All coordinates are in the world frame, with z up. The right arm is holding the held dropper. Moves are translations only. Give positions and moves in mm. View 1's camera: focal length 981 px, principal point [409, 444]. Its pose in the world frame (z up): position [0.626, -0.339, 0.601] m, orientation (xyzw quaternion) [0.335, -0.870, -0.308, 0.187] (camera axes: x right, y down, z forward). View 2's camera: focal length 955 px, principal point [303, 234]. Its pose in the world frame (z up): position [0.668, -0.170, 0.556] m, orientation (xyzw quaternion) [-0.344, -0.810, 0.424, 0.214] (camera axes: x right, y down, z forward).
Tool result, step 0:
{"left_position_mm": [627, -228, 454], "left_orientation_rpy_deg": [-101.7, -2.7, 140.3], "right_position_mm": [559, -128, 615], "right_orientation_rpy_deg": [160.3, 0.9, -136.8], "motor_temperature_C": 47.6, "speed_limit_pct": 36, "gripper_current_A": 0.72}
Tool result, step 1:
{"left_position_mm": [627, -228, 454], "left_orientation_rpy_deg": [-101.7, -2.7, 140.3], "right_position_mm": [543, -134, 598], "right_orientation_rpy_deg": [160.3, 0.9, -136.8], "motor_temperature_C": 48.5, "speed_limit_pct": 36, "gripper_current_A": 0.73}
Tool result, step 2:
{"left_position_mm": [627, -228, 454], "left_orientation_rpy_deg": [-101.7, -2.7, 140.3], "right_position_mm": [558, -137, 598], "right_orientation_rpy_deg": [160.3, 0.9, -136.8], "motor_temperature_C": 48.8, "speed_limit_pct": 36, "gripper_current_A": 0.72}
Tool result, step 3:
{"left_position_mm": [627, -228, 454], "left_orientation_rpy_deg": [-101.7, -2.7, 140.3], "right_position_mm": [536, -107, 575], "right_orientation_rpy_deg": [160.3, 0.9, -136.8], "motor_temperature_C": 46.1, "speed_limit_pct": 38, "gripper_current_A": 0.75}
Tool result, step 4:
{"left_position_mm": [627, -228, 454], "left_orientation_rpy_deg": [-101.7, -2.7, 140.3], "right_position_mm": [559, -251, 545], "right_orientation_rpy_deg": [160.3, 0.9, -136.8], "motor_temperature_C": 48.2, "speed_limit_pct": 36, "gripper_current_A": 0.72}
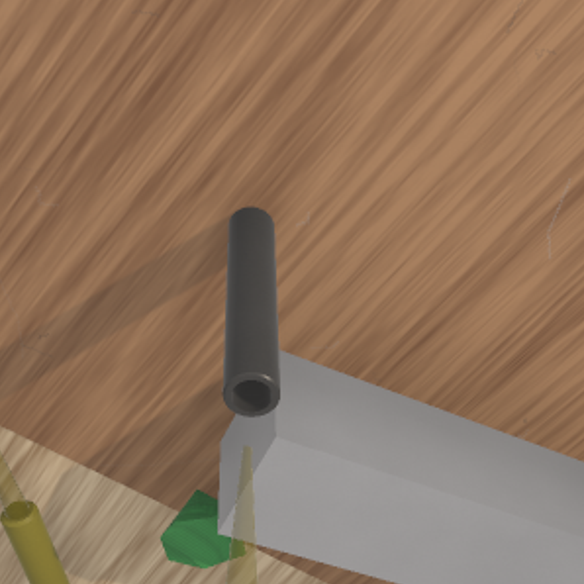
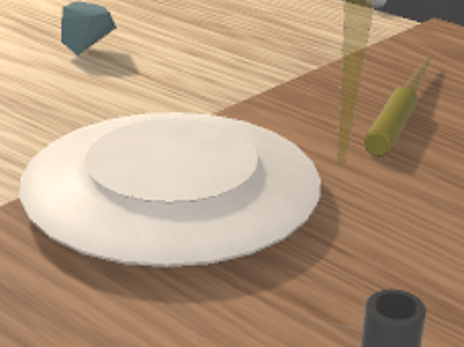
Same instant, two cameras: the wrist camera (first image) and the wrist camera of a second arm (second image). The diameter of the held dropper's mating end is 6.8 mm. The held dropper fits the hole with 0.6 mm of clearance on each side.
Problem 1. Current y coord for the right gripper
-251 mm
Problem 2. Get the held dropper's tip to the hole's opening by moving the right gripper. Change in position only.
[-8, 9, -29]
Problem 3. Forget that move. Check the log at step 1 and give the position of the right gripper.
[543, -134, 598]
